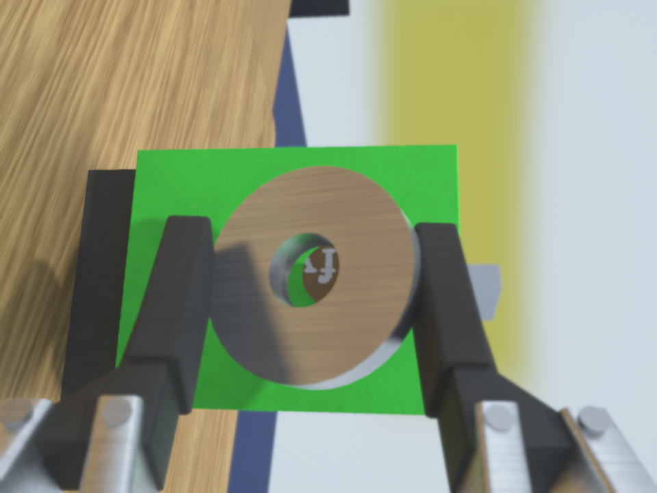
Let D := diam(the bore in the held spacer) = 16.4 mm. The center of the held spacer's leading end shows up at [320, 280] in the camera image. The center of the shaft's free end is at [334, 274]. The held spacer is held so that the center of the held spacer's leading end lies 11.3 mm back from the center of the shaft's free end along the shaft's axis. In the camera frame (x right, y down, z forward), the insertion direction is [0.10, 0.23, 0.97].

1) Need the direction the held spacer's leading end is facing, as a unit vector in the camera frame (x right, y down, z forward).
[0.37, 0.31, 0.87]
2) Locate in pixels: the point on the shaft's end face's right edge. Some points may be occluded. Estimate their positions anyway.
[367, 274]
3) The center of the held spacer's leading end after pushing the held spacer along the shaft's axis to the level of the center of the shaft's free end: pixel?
[326, 288]
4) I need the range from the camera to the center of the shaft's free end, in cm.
14.5 cm
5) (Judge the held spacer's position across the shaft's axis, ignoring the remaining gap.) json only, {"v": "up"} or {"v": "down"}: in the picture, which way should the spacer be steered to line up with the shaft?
{"v": "up"}
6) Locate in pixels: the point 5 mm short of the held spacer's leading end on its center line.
[311, 274]
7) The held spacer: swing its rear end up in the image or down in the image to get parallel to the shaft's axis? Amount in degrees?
6° down
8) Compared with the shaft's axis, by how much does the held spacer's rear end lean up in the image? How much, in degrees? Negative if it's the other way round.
6
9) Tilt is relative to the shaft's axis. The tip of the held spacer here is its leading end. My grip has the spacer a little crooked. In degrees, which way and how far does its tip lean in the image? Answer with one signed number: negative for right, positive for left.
-16°
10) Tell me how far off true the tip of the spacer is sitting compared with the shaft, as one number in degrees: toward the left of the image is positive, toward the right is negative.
-16°
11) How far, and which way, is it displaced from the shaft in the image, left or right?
2 mm left
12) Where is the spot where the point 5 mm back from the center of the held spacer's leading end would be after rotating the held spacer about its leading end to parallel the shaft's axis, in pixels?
[317, 276]
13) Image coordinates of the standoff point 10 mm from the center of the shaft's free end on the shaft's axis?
[330, 266]
